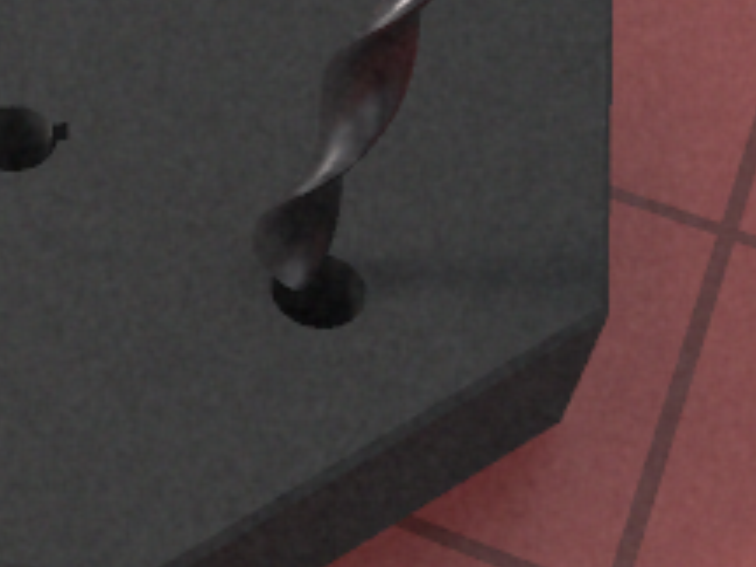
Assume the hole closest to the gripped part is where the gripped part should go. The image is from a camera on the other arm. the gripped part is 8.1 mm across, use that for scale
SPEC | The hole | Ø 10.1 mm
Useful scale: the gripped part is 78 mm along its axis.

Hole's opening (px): x=318, y=290
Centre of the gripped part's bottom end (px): x=278, y=265
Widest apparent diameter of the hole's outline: 97 px
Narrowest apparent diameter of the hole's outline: 74 px
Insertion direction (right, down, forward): [-0.03, 0.60, 0.80]
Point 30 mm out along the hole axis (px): x=364, y=88
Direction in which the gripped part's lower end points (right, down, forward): [-0.26, 0.70, 0.66]
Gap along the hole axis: 0.0013 m
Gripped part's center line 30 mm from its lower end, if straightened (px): x=319, y=60
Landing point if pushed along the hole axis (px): x=277, y=273

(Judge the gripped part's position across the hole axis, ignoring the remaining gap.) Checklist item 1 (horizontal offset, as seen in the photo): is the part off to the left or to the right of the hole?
Left

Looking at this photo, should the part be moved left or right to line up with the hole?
It should be moved right.

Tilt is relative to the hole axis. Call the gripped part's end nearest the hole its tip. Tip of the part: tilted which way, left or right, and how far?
10.9° to the left

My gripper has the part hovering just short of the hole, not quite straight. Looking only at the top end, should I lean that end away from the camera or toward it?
Toward the camera.

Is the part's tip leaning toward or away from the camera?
It's leaning toward the camera.
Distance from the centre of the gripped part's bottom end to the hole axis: 0.0047 m
